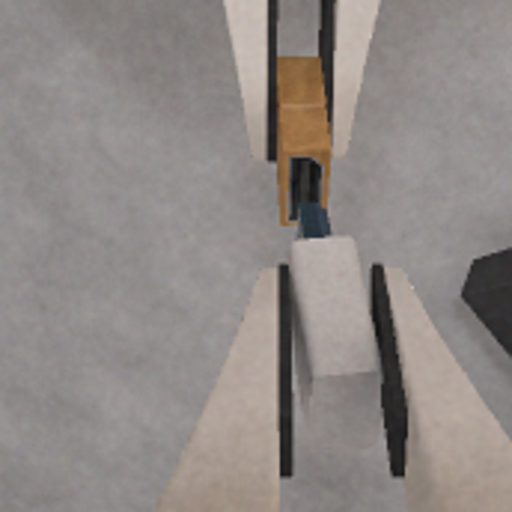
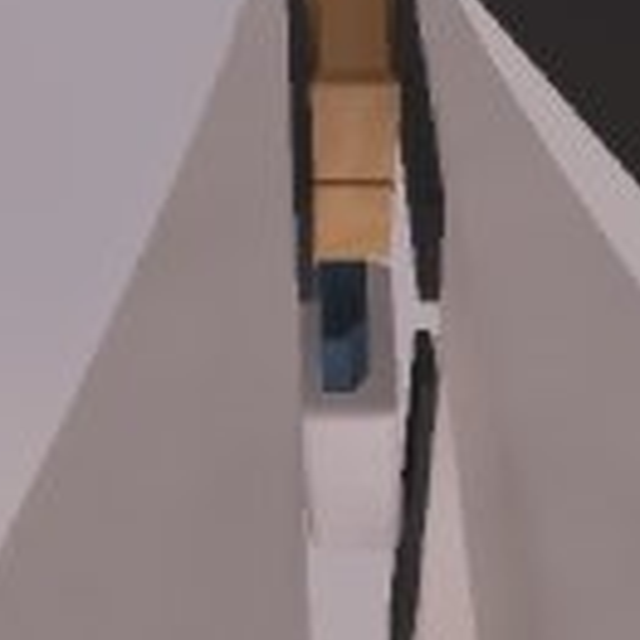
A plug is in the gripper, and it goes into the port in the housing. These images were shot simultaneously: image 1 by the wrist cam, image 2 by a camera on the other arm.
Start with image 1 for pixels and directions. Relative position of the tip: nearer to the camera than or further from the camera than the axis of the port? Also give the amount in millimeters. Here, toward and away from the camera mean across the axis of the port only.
2.1 mm nearer
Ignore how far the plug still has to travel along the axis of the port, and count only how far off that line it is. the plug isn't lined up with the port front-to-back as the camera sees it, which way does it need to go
back, away from the camera
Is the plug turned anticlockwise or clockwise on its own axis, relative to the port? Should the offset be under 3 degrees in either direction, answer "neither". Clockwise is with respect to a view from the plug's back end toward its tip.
neither
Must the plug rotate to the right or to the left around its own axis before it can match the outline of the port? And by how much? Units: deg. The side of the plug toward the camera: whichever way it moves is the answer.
1 degree right
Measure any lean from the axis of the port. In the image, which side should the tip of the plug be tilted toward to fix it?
Right
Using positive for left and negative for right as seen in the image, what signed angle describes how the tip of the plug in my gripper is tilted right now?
4°
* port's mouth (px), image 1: [305, 189]
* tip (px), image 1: [311, 232]
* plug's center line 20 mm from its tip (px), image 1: [330, 335]
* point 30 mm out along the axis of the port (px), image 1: [319, 338]
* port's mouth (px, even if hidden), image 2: [343, 185]
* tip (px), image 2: [342, 278]
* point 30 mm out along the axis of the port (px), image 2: [336, 374]
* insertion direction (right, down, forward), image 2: [-0.01, -0.75, -0.66]
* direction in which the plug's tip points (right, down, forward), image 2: [-0.08, -0.75, -0.66]
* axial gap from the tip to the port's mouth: 11.2 mm
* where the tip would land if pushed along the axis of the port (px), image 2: [345, 203]
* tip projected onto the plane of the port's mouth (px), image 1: [306, 180]
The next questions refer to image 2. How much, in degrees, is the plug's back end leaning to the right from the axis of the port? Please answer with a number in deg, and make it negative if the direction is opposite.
+4
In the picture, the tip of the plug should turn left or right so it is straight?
right
